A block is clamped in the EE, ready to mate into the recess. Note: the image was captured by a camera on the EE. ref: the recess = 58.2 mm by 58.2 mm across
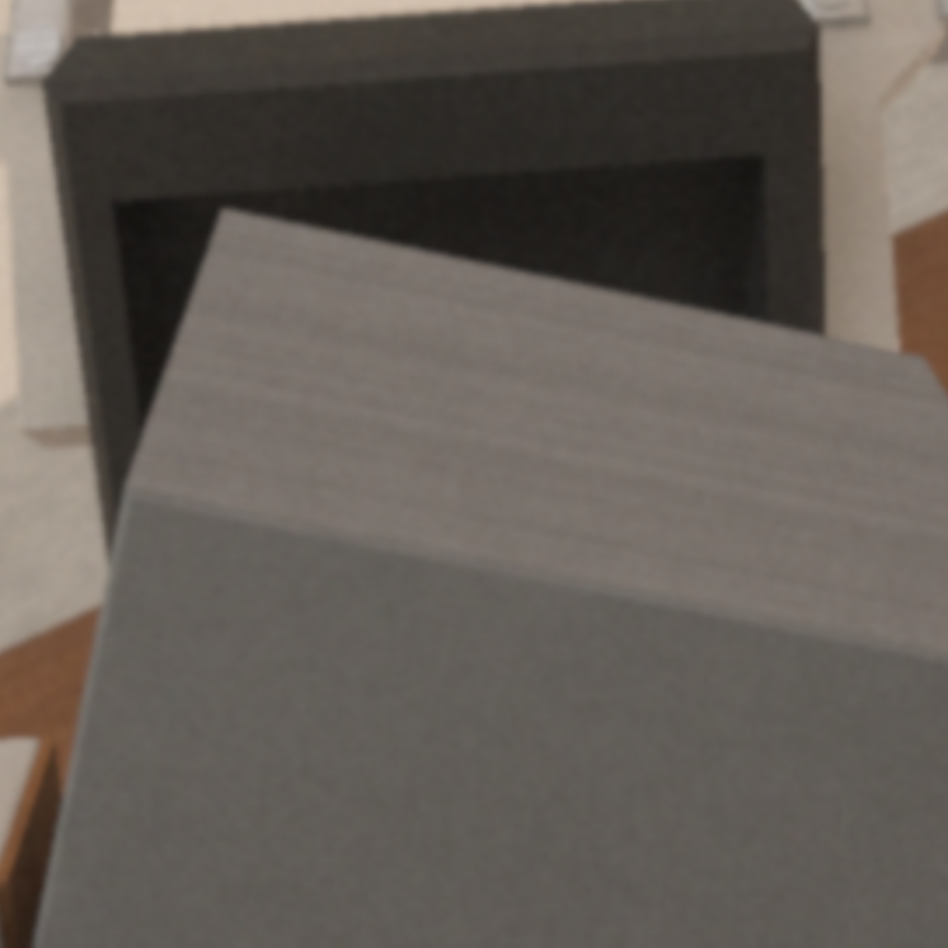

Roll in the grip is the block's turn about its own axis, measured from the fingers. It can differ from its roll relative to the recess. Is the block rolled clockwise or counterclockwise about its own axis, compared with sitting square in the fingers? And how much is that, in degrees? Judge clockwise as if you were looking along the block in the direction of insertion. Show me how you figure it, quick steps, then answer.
Across its leading end, its midline runs from (157, 528) to (824, 661)
Square in the fingers, that would run from (153, 613) to (838, 578)
So it's rolled about 16° clockwise
Answer: clockwise, 16°
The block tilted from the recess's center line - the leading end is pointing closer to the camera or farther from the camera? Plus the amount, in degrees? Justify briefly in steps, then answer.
If it were straight, the block would be seen about 30° from end-on
It's seen about 30° from end-on
Its rear end leans 30 - 30 = 0°
Answer: 0°
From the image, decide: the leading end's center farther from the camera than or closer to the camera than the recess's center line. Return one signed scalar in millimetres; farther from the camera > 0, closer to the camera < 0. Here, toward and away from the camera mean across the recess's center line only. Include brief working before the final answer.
Leading end at (495, 596), recess at (460, 475)
Gap along the axis ≈ 23.7 mm
Pushed straight in, it lands at (489, 463)
Its miss has a component of 10.5 px closer to the camera
Scale that way ≈ 9.81 px/mm
Offset = 10.5 / 9.81 = 1.1 mm
Answer: -1.1
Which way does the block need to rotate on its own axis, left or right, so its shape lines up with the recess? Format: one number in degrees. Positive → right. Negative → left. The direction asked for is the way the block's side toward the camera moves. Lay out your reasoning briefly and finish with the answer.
Across its leading end, its midline runs from (157, 528) to (824, 661)
Matched to the recess, that would run from (154, 619) to (837, 572)
So it's rolled about 17° right
Answer: -17
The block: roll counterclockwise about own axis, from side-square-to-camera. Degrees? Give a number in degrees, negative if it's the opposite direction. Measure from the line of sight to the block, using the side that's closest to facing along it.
-16
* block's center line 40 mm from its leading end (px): (513, 940)
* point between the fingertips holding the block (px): (503, 785)
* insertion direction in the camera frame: [-0.01, -0.27, 0.96]
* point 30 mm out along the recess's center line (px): (464, 651)
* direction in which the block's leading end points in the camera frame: [-0.01, -0.27, 0.96]
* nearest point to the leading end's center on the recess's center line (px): (463, 608)
